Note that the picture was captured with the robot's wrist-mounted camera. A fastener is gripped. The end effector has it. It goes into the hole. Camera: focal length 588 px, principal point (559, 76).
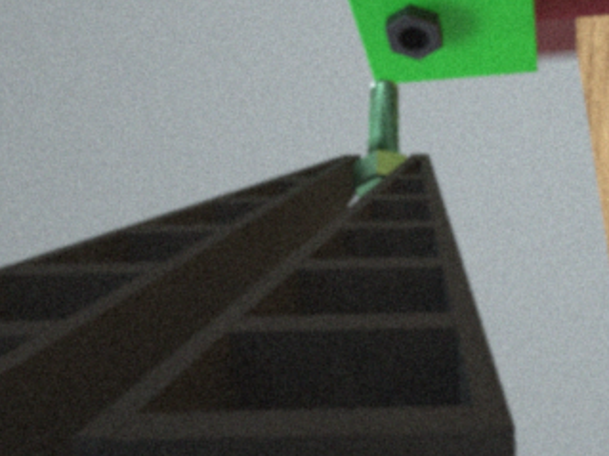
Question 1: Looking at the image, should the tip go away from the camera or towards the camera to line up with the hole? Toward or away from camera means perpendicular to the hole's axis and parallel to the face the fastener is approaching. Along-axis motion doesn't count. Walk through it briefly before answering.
Tip at (384, 88), hole at (413, 39)
Gap along the axis ≈ 17.8 mm
Pushed straight in, it lands at (391, 47)
Its miss has a component of 11.8 px away from the camera
Scale that way ≈ 2.54 px/mm
Offset = 11.8 / 2.54 = 4.6 mm
Answer: Towards
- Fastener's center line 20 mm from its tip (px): (383, 144)
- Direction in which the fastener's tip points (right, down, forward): [-0.19, -0.71, 0.68]
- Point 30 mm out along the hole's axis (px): (403, 111)
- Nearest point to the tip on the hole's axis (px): (408, 79)
